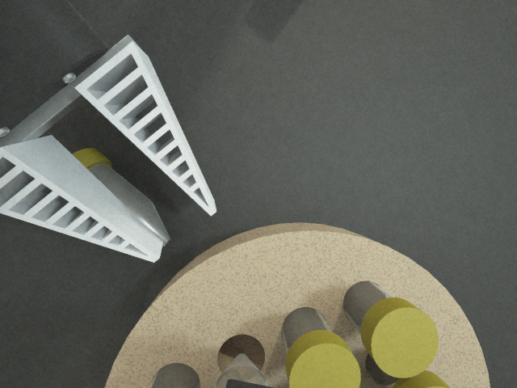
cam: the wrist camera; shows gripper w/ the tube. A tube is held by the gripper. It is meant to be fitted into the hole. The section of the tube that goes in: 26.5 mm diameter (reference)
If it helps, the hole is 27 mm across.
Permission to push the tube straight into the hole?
Yes. It's lined up and straight, so push it straight in.
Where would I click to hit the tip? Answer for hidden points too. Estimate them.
(241, 359)
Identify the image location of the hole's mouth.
(241, 357)
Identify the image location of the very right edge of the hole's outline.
(265, 356)
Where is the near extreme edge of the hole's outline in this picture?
(241, 334)
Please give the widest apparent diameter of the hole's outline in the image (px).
49
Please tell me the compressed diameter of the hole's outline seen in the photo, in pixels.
46
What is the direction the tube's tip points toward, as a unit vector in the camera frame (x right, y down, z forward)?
[-0.09, -0.02, 1.00]
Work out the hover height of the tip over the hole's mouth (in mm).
1.2
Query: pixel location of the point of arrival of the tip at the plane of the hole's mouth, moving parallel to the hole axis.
(241, 357)
